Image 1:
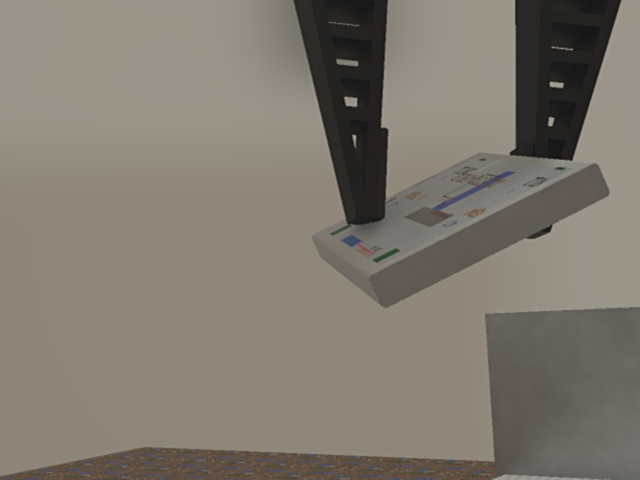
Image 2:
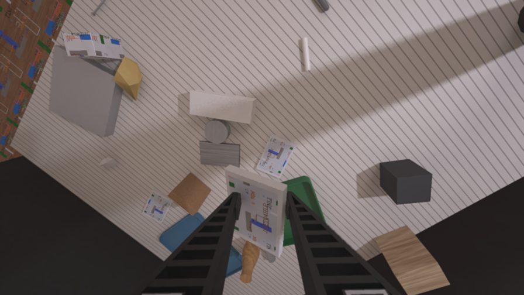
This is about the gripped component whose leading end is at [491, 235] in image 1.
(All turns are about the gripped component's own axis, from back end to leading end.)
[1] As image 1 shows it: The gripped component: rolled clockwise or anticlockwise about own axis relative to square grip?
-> anticlockwise

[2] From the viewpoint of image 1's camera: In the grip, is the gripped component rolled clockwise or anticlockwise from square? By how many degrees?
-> anticlockwise, 30.8 degrees

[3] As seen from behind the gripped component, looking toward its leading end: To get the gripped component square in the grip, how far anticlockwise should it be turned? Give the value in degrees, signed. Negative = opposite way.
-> 30.8

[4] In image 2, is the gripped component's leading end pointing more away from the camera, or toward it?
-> away
